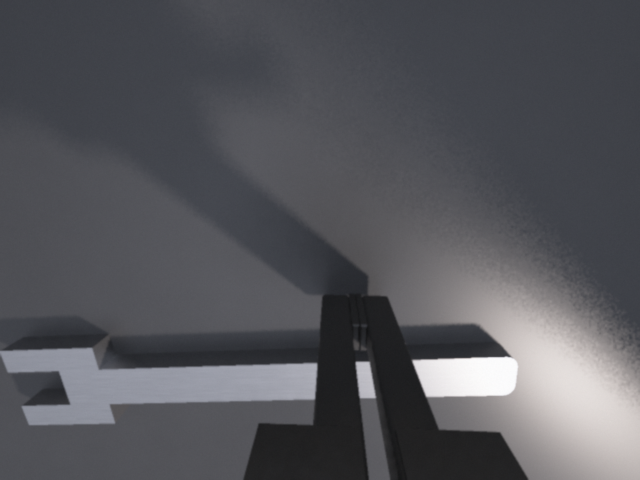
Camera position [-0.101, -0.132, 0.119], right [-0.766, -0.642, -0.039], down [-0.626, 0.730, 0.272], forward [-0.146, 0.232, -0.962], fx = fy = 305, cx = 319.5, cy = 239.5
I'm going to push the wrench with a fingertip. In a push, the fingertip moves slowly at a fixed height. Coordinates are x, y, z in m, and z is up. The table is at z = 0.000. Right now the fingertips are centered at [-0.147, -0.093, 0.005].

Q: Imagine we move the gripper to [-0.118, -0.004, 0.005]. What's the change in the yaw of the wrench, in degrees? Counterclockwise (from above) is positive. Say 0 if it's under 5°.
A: 0
